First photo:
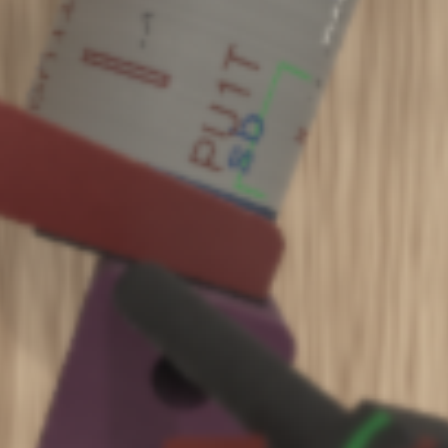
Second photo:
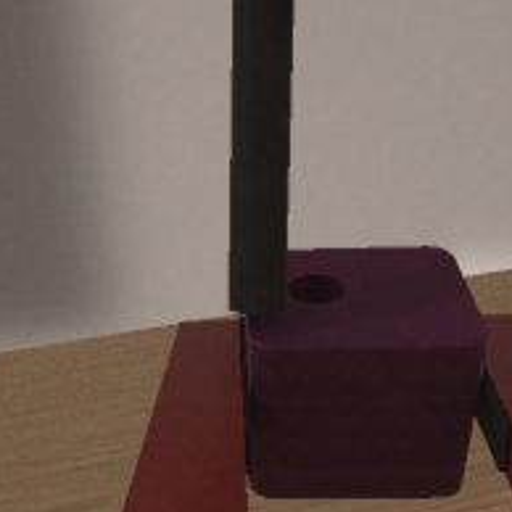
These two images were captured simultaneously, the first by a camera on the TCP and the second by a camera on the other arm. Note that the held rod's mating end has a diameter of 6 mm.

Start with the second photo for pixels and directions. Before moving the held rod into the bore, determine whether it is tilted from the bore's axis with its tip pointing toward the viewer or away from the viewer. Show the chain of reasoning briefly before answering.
If it were straight, the held rod would be seen about 57° from end-on
It's seen about 79° from end-on
Its rear end leans 79 - 57 = 22° away from the viewer, so its tip points toward the viewer
Answer: toward
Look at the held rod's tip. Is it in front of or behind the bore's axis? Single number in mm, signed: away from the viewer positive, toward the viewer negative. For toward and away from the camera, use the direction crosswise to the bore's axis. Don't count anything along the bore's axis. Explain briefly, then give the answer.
Tip at (256,309), bore at (316,288)
Gap along the axis ≈ 1.6 mm
Pushed straight in, it lands at (256,321)
Its miss has a component of 34.7 px toward the viewer
Scale that way ≈ 4.99 px/mm
Offset = 34.7 / 4.99 = 7.0 mm
Answer: -7.0
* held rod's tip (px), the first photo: (143,291)
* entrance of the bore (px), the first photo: (184,378)
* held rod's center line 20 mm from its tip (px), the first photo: (227,362)
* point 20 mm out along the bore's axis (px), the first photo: (189,428)
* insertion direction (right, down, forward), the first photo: [0.07, -0.26, 0.96]
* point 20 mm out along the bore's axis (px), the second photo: (324,115)
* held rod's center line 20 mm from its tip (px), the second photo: (261,112)
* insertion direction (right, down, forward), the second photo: [0.05, 0.83, 0.55]
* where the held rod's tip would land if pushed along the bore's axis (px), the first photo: (143,289)
